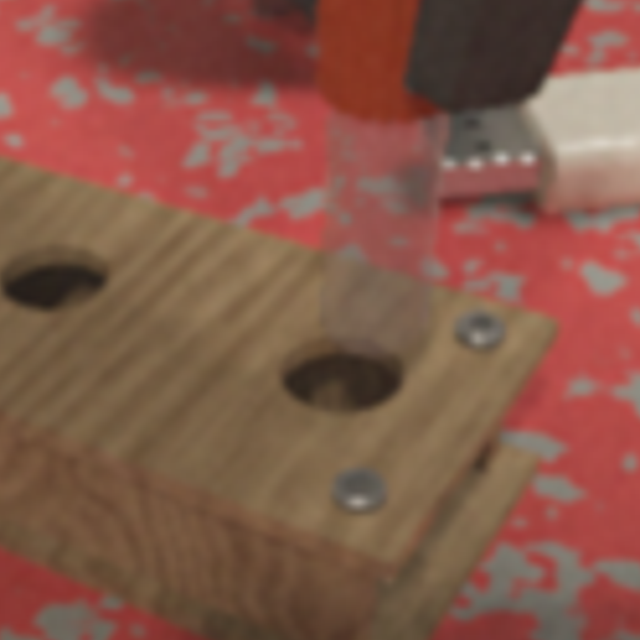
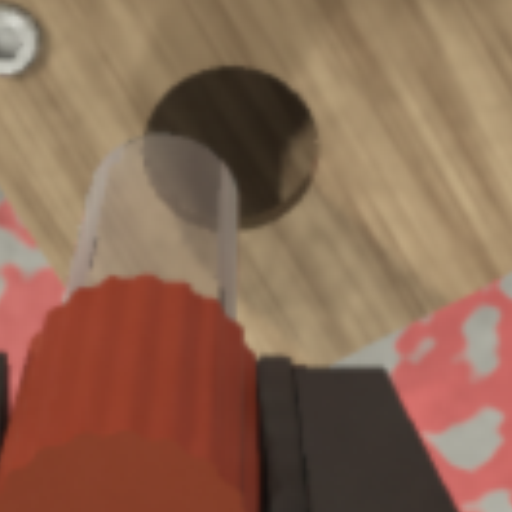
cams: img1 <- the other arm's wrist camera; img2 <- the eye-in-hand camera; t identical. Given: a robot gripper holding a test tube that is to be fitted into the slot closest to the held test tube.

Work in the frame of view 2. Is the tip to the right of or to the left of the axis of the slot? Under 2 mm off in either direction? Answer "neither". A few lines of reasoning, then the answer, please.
Tip at (163, 198), slot at (230, 150)
Gap along the axis ≈ 7.9 mm
Pushed straight in, it lands at (165, 151)
Its miss has a component of 65.8 px to the left
Scale that way ≈ 16.1 px/mm
Offset = 65.8 / 16.1 = 4.1 mm
Answer: Left
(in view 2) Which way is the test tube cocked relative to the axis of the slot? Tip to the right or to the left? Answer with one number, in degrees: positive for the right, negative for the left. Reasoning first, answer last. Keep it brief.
Tip at (163, 198)
30 mm back along its center line: (131, 463)
If it were straight, that would be at (156, 463)
The difference has a component of 25.0 px to the left
At about 23.55 px/mm, that's 25.0 / 23.55 = 1.1 mm
Its rear end leans asin(1.1 / 30) = 2° that way, so its tip points to the right
Answer: +2
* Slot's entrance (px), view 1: (342, 373)
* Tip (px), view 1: (372, 325)
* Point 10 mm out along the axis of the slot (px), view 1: (345, 280)
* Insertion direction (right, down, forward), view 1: [0.08, 0.76, 0.65]
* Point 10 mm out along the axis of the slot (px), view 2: (235, 211)
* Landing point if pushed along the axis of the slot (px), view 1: (368, 398)
